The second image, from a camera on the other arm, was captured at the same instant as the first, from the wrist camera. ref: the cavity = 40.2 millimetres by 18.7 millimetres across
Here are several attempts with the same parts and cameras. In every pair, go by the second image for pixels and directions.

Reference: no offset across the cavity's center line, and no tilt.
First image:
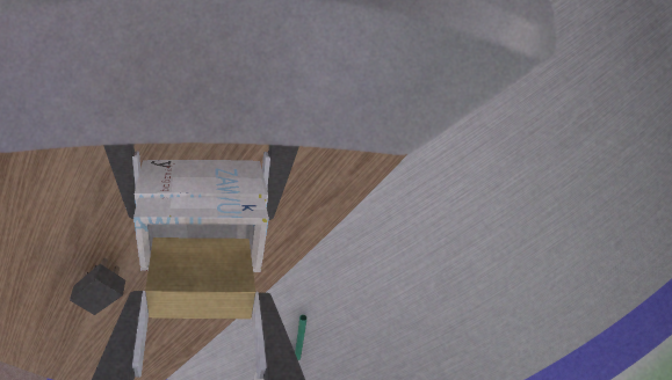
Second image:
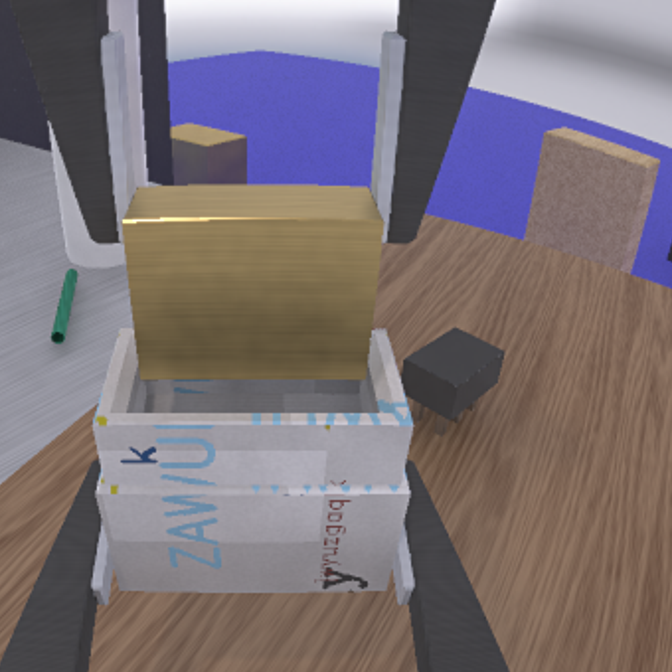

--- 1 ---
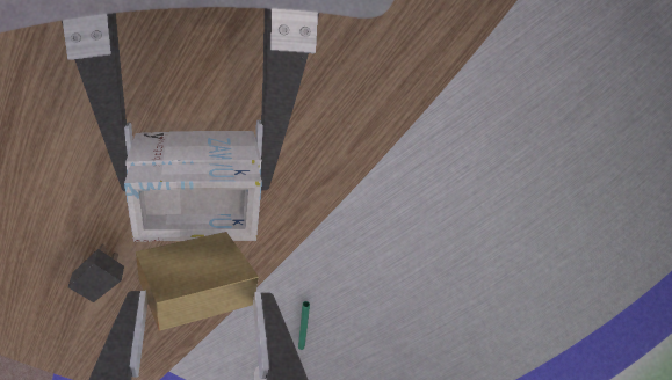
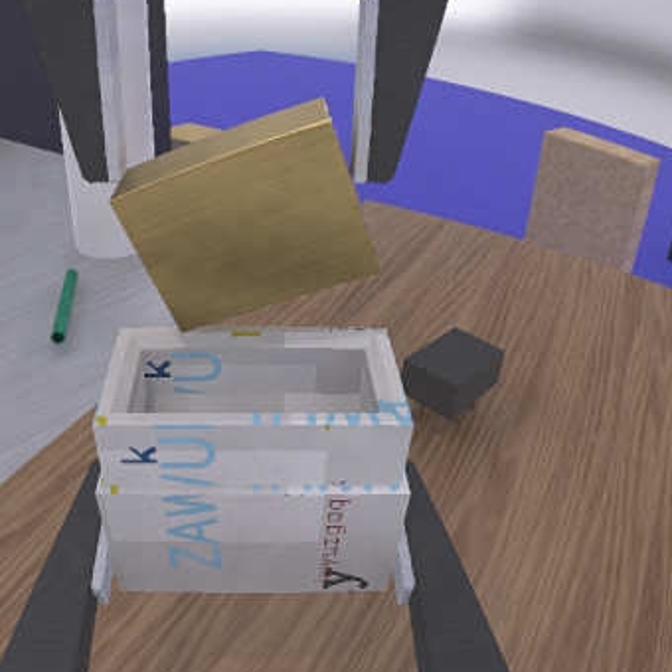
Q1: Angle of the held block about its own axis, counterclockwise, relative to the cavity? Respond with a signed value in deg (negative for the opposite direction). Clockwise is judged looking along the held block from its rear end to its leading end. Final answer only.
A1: -2
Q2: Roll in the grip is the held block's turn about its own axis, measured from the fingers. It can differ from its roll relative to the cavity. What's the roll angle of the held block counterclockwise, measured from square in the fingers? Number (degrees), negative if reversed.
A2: -1
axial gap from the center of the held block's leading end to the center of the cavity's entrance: 9.6 mm

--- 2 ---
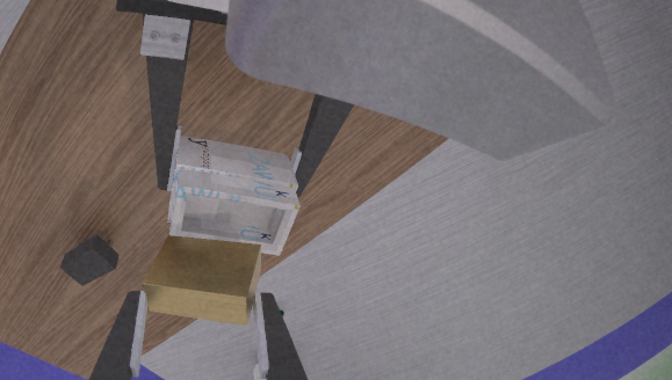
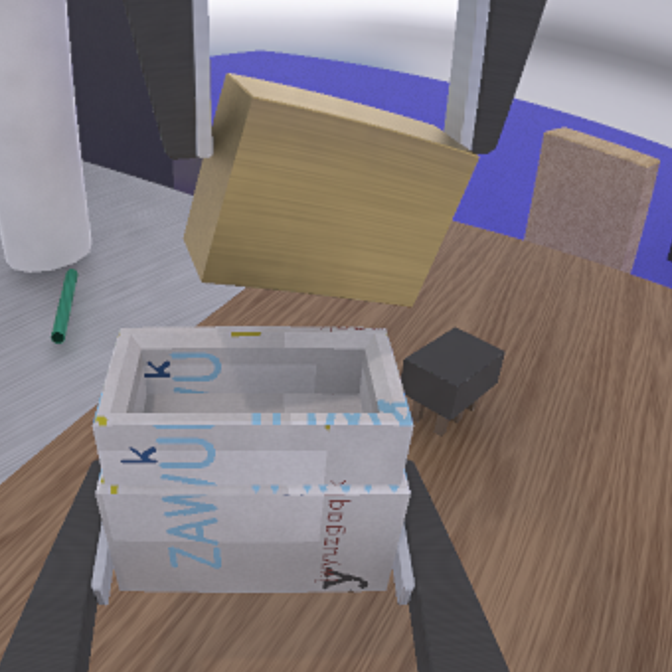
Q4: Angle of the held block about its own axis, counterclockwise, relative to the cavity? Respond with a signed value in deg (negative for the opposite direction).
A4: +16
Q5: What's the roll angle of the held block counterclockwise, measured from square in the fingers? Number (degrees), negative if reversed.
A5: +6
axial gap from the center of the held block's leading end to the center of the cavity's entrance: 16.4 mm
